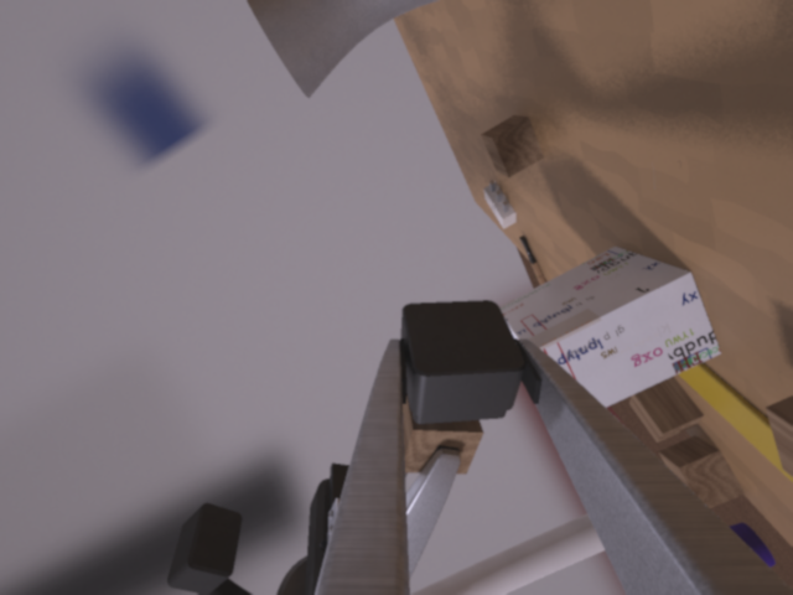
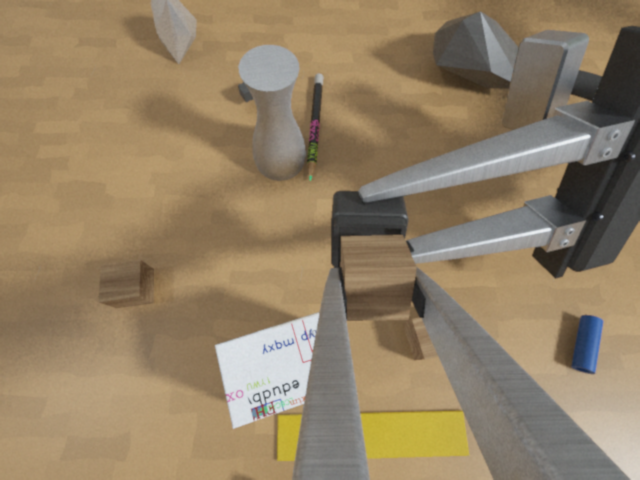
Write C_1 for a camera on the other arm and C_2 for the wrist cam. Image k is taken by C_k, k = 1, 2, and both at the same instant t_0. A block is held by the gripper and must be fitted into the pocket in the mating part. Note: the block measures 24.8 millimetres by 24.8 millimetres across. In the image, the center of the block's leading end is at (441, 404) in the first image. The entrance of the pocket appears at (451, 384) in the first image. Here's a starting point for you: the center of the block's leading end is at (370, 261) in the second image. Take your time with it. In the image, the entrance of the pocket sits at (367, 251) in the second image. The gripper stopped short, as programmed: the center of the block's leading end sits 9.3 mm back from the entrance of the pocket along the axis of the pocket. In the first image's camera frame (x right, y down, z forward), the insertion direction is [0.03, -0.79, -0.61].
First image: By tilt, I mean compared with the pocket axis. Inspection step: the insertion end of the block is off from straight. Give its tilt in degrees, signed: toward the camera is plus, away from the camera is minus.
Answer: -7.4°
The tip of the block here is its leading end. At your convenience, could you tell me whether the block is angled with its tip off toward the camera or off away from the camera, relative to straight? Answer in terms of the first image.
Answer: Away
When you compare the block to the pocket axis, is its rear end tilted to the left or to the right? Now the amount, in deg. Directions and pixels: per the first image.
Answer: Left, 7.0 degrees
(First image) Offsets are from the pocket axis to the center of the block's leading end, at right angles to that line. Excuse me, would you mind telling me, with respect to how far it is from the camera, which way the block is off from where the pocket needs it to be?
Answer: Too near the camera
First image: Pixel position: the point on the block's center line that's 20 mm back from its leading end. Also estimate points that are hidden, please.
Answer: (429, 441)
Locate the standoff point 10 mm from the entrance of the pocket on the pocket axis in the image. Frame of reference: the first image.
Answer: (448, 403)
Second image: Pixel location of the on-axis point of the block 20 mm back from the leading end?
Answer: (377, 291)
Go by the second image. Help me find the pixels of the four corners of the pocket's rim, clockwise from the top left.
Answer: (338, 226), (401, 228), (394, 273), (337, 271)
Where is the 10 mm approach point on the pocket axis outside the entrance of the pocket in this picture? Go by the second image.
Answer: (368, 266)
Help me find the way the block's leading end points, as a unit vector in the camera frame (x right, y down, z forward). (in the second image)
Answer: [-0.01, -0.52, 0.85]
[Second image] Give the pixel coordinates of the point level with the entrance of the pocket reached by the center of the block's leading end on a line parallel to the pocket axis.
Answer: (369, 246)
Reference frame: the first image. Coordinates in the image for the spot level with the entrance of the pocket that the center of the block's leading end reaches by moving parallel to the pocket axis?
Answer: (444, 386)
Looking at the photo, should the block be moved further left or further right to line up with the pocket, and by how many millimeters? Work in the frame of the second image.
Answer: Further left, 1 mm
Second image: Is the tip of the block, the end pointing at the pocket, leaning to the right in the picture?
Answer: No
